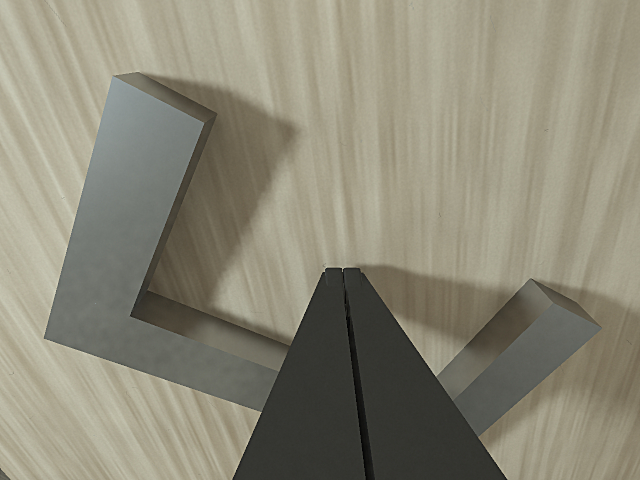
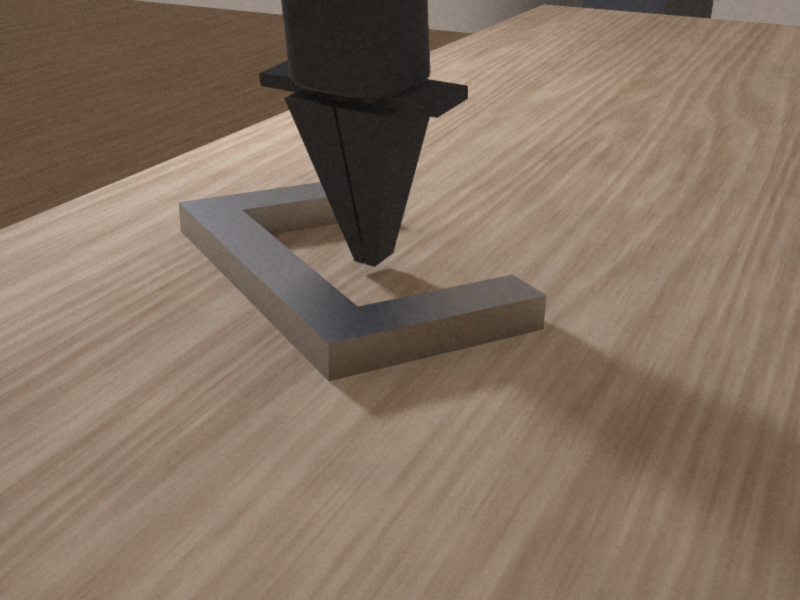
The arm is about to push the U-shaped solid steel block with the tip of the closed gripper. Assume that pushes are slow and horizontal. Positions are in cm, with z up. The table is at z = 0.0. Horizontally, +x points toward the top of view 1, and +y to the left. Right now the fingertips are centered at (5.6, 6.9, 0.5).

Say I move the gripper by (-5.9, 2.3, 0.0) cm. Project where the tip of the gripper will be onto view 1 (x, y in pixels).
(283, 401)

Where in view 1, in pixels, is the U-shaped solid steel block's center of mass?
(306, 344)

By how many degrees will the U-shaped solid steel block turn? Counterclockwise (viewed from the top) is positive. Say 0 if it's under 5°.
0

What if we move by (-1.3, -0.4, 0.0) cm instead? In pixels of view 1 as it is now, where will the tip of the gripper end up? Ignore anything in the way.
(352, 312)

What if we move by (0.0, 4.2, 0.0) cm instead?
(220, 284)

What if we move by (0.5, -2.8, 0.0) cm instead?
(423, 269)

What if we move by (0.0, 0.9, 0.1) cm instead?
(315, 285)
